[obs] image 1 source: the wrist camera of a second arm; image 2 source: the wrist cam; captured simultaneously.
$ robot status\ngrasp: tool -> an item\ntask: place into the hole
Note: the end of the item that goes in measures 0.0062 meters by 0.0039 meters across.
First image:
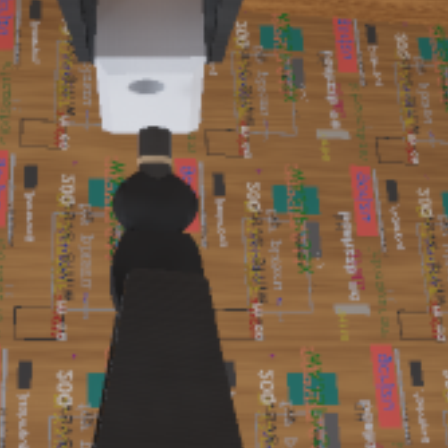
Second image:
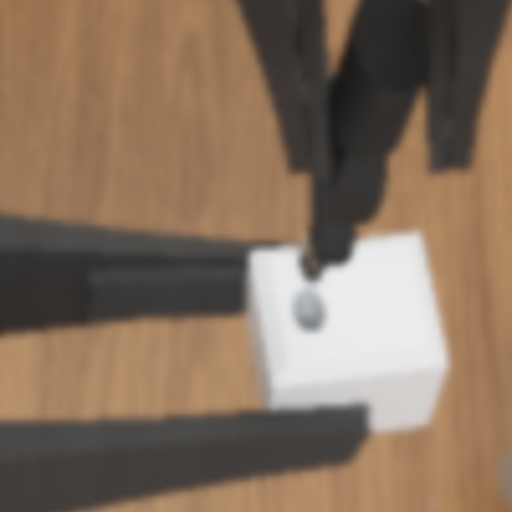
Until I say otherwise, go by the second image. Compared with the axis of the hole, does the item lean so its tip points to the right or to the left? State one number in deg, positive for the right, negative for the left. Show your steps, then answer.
Tip at (311, 265)
30 mm back along its center line: (356, 138)
If it were straight, that would be at (326, 141)
The difference has a component of 30.2 px to the right
At about 8.88 px/mm, that's 30.2 / 8.88 = 3.4 mm
Its back end leans asin(3.4 / 30) = 7° that way, so its tip points to the left
Answer: -7
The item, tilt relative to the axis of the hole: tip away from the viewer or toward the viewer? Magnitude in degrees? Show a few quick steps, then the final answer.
Tip at (311, 265)
30 mm back along its center line: (356, 138)
If it were straight, that would be at (326, 141)
The difference has a component of 7.6 px away from the viewer
At about 7.57 px/mm, that's 7.6 / 7.57 = 1.0 mm
Its back end leans asin(1.0 / 30) = 2° that way, so its tip points toward the viewer
Answer: 2 degrees toward
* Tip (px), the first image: (155, 130)
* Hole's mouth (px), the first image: (147, 87)
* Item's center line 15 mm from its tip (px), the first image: (155, 204)
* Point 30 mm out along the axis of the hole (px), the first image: (146, 225)
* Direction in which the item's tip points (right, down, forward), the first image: [0.00, -0.93, 0.38]
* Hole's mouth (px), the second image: (309, 310)
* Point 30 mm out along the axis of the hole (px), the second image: (322, 198)
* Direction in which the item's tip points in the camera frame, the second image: [-0.21, 0.39, 0.90]
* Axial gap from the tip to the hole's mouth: 10.1 mm
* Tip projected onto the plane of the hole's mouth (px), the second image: (307, 299)
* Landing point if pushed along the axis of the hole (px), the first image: (155, 87)
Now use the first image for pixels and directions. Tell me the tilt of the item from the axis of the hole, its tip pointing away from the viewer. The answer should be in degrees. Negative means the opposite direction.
-7
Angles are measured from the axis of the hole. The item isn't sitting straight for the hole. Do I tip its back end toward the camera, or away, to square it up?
Toward
